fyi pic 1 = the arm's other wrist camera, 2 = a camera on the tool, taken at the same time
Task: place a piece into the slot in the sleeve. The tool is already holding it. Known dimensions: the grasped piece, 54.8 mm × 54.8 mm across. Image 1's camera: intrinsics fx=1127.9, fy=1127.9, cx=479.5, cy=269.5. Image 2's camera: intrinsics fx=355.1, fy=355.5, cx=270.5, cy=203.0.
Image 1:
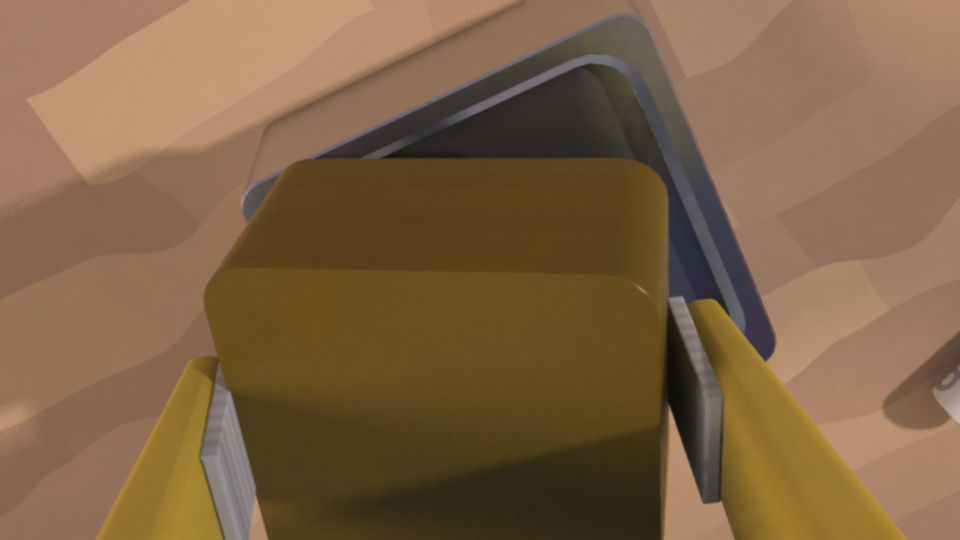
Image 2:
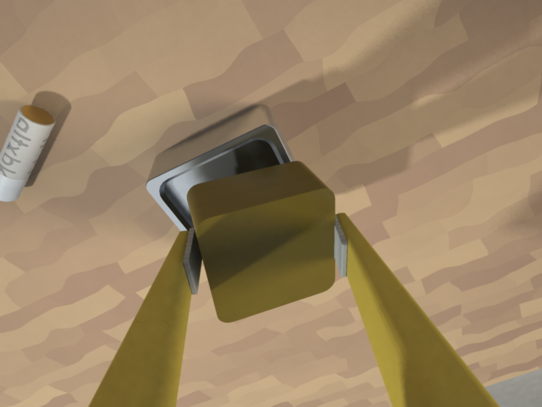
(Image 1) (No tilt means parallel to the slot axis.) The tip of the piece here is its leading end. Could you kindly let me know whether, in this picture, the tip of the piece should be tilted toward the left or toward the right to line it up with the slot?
The tip should be tilted toward the left.
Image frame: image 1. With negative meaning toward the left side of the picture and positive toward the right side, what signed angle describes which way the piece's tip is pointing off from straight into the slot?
+13°
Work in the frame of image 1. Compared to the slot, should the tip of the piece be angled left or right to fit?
Left.
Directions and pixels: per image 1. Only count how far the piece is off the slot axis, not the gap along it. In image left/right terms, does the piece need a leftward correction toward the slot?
No
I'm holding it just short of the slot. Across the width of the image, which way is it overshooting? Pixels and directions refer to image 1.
To the left.
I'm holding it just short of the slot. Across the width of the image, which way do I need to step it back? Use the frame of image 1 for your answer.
To the right.
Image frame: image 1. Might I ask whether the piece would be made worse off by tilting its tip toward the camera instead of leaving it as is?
Yes
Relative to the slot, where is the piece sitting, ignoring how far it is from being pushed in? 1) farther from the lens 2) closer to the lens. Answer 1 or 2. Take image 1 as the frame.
2
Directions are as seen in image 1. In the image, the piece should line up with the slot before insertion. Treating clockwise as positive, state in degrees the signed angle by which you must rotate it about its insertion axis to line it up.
-20°
